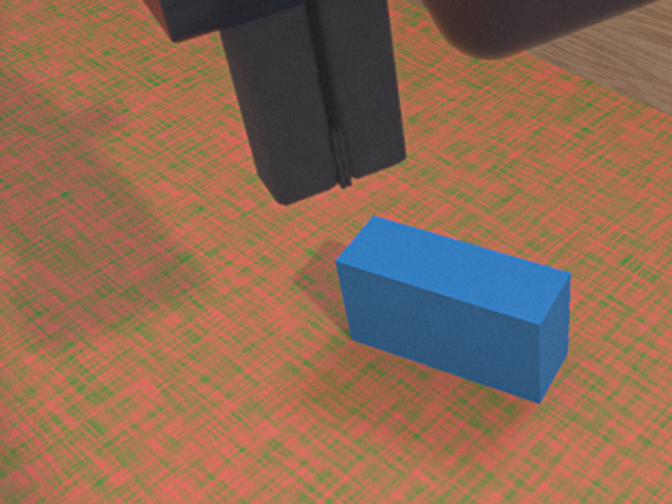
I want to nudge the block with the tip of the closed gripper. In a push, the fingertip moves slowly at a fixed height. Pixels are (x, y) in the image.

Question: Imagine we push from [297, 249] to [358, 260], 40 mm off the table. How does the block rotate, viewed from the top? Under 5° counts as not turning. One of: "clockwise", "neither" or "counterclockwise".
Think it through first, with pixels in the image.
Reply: In the image, it goes mostly right.
The center of mass is at [455, 308]. Projected to the push's height, it's at [452, 276].
The push's line passes through the center of mass.
Pushing right, through the center of mass, slides it with almost no turn.
Answer: neither
